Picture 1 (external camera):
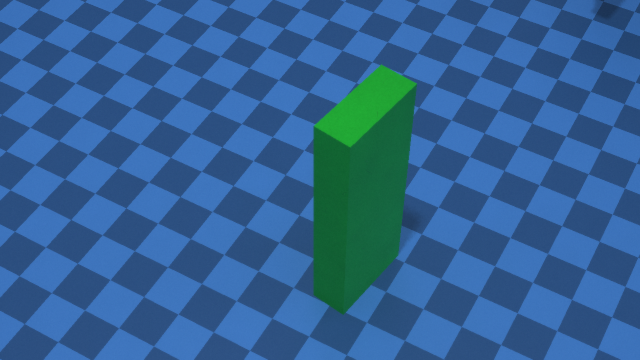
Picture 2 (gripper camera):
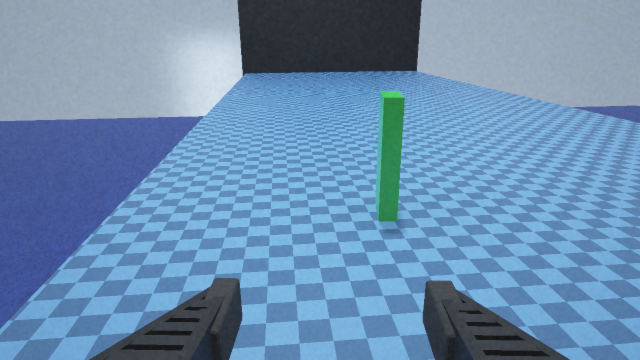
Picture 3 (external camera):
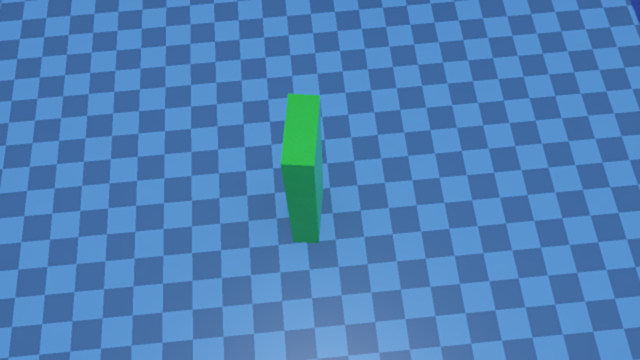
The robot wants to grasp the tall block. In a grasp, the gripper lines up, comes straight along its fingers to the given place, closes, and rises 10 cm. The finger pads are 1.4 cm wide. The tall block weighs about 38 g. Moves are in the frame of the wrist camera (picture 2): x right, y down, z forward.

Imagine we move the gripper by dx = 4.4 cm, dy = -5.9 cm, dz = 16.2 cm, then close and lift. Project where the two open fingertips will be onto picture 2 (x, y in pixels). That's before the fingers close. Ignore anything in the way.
(343, 154) and (426, 154)

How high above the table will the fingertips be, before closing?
4.7 cm

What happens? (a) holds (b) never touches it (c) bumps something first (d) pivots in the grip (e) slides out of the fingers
a

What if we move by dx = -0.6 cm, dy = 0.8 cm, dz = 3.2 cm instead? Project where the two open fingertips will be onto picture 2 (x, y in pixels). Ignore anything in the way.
(241, 295) and (388, 296)

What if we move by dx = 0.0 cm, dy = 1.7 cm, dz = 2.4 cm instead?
(253, 324) and (407, 326)

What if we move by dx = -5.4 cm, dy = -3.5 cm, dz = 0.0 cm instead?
(80, 194) and (260, 195)
